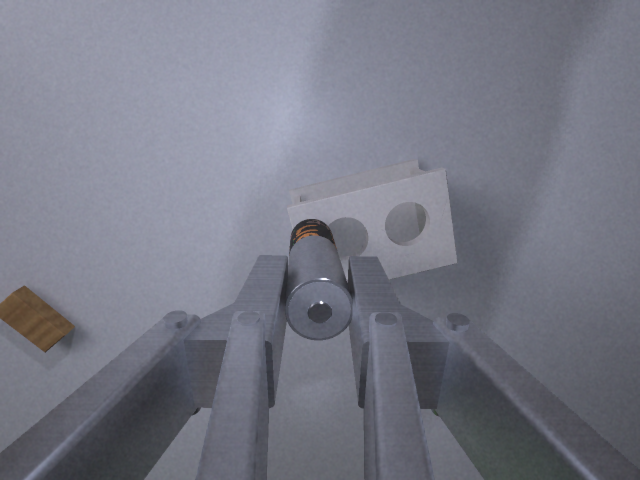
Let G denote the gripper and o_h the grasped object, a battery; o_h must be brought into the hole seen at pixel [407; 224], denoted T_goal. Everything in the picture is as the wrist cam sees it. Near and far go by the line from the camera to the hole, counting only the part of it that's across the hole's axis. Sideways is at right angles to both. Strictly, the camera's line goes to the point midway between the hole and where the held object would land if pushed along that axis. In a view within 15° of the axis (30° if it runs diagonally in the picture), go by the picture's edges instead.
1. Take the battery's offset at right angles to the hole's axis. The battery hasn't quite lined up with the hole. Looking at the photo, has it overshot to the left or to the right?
It has overshot to the left.
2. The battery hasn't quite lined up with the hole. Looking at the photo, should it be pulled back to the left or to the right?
It should be pulled back to the right.
